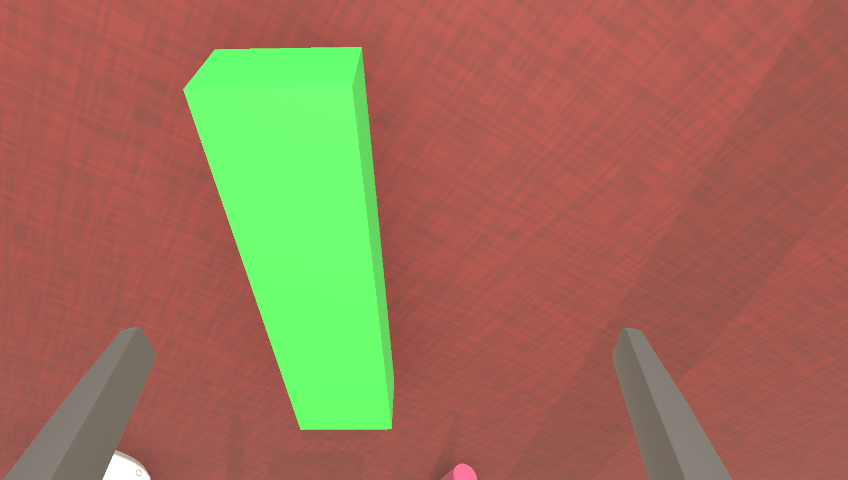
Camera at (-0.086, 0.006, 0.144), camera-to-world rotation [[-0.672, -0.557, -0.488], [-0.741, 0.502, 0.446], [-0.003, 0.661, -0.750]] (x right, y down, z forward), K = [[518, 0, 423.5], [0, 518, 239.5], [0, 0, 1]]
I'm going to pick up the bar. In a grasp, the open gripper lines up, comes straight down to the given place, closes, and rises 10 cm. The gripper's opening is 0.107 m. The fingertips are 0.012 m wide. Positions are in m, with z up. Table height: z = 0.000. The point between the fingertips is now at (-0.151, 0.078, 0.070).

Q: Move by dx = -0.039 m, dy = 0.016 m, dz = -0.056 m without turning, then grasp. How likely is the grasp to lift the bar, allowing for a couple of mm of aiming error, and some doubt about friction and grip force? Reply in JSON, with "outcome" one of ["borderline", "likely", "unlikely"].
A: {"outcome": "unlikely"}
